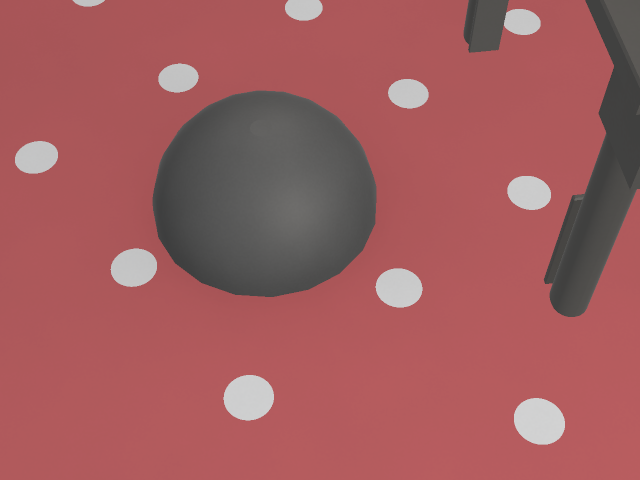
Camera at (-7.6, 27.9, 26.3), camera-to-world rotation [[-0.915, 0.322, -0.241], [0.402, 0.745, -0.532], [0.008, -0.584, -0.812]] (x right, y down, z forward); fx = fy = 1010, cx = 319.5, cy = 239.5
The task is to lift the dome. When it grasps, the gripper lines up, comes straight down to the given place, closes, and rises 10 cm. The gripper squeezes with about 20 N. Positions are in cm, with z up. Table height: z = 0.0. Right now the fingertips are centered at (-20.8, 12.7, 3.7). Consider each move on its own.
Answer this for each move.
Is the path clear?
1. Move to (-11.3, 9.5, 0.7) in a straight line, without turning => No.
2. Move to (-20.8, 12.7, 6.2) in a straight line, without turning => Yes.
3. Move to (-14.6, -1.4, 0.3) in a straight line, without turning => No.
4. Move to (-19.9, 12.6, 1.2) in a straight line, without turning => Yes.
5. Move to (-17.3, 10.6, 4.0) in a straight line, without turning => Yes.
